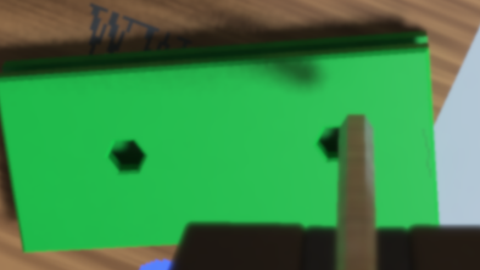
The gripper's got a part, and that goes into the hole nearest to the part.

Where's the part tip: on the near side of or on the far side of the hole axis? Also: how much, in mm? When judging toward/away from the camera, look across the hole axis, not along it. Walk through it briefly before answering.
Tip at (356, 127), hole at (335, 143)
Gap along the axis ≈ 9.0 mm
Pushed straight in, it lands at (356, 96)
Its miss has a component of 48.0 px to the near side
Scale that way ≈ 8.57 px/mm
Offset = 48.0 / 8.57 = 5.6 mm
Final answer: Near side, 5.6 mm
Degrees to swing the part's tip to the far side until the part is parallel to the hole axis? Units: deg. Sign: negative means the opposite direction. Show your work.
If it were straight, the part would be seen about 22° from end-on
It's seen about 23° from end-on
Its back end leans 23 - 22 = 1° to the far side, so its tip points to the near side
Final answer: 1
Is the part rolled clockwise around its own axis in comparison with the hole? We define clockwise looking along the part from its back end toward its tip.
Yes
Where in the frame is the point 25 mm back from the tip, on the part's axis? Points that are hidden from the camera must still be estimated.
(356, 241)
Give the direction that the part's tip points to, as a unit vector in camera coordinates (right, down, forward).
[0.10, -0.35, 0.93]
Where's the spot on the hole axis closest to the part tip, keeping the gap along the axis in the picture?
(334, 177)
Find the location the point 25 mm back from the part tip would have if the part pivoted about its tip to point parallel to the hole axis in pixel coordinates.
(356, 236)
